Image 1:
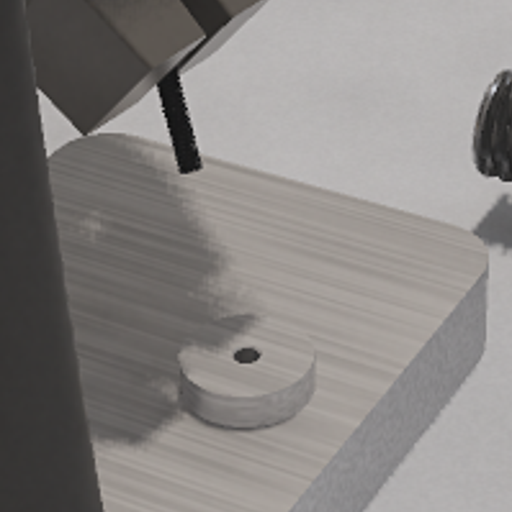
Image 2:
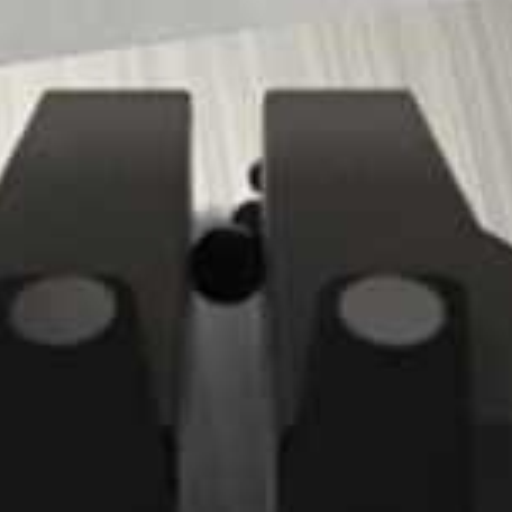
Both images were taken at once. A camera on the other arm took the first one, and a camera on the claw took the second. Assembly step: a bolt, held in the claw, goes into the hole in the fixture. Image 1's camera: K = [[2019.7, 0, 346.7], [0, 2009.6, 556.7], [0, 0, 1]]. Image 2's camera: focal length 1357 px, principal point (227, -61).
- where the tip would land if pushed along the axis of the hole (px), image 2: (249, 268)
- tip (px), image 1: (191, 170)
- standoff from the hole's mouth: 22.2 mm
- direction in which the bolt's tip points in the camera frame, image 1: [0.22, 0.88, 0.43]
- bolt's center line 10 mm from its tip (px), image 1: (169, 86)
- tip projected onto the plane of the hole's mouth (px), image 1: (203, 323)
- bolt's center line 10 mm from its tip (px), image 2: (241, 241)
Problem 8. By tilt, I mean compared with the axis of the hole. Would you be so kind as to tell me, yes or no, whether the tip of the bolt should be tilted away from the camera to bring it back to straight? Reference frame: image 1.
Yes
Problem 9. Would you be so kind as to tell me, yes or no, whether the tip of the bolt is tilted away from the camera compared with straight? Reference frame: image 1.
No
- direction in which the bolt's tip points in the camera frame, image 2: [0.11, 0.06, 0.99]
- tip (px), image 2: (254, 218)
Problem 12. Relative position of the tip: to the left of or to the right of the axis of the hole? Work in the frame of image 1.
left
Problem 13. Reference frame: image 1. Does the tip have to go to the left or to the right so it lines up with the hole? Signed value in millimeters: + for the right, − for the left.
+5.0
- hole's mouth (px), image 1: (246, 354)
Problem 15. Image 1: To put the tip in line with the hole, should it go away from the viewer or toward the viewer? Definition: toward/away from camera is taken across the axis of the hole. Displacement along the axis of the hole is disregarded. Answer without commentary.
toward
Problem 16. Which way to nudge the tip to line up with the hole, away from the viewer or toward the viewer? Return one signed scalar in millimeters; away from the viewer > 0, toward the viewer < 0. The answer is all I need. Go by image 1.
-6.7
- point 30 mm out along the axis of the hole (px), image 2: (280, 78)
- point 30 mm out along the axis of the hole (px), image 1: (233, 140)
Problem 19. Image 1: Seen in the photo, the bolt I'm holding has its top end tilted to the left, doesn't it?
Yes
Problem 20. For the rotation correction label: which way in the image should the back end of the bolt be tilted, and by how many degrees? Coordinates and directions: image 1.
Right, 10.3°
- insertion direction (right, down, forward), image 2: [0.00, 0.39, 0.92]
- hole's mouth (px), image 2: (267, 176)
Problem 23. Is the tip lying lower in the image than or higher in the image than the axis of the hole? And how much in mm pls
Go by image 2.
8.2 mm lower
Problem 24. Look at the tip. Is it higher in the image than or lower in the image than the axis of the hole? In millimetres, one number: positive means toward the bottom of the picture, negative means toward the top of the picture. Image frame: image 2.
+8.2
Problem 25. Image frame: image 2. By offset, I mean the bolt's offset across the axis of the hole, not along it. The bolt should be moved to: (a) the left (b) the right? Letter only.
b
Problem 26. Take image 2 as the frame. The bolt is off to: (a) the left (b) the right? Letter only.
a
